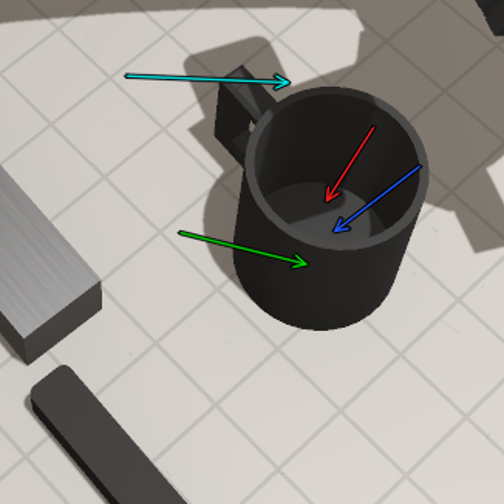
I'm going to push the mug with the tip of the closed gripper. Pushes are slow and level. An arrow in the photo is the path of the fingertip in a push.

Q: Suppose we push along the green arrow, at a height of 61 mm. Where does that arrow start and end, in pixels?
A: From (180, 232) to (305, 264)

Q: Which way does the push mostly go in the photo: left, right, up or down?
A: right

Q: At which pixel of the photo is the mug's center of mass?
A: (313, 206)

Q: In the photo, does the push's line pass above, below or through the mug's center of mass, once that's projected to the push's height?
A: Below it

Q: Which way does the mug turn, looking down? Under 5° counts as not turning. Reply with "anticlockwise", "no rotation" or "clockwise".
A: anticlockwise
